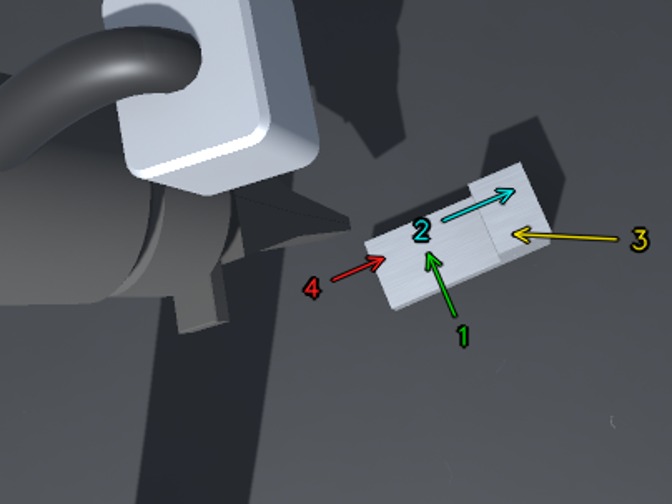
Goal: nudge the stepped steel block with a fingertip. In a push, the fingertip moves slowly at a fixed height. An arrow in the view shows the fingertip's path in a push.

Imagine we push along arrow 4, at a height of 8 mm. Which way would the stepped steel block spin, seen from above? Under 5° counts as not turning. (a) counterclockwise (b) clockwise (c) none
c
